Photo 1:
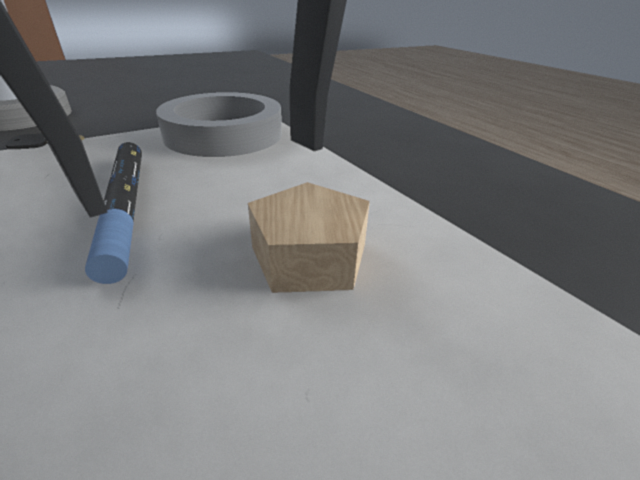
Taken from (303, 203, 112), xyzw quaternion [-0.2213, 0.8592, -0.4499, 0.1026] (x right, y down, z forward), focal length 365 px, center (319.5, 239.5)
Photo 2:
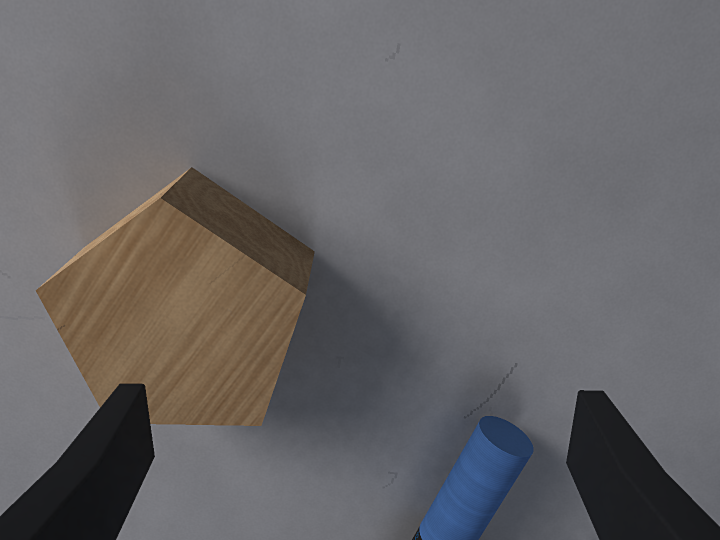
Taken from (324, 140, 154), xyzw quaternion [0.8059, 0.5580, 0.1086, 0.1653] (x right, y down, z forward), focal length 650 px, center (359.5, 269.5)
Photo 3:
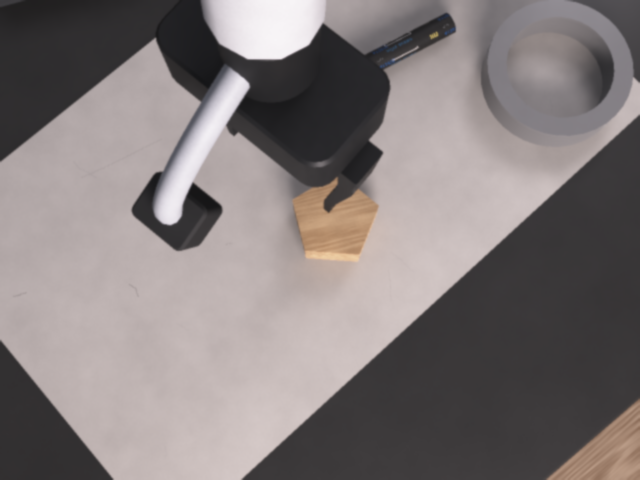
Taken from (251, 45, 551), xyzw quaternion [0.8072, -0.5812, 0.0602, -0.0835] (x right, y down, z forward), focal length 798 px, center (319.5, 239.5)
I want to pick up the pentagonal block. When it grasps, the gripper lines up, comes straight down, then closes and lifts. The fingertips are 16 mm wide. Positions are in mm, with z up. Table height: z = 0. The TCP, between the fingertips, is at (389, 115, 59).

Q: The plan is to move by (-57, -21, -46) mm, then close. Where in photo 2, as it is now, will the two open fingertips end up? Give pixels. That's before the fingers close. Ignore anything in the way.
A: (5, 118) and (350, 122)

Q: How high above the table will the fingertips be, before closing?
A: 12 mm

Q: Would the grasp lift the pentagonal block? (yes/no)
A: no

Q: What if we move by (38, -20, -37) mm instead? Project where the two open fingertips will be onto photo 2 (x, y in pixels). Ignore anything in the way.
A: (195, 471) and (488, 475)

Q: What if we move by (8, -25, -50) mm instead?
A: (137, 356) and (426, 360)

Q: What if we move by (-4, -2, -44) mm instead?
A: (191, 297) and (505, 302)

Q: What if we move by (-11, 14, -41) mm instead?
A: (235, 257) and (567, 261)

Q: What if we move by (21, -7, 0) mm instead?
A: (171, 519) and (563, 525)
